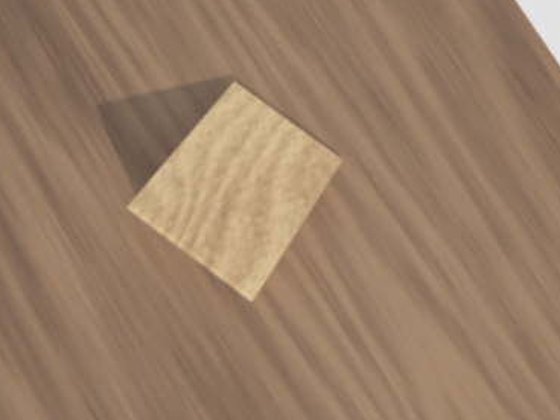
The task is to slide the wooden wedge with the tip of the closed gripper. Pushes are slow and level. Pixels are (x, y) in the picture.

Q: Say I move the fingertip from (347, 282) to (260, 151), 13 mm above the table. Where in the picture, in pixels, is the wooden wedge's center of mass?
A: (228, 201)

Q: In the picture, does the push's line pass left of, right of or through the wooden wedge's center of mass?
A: Right of it

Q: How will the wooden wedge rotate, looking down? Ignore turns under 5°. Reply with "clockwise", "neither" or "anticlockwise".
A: anticlockwise
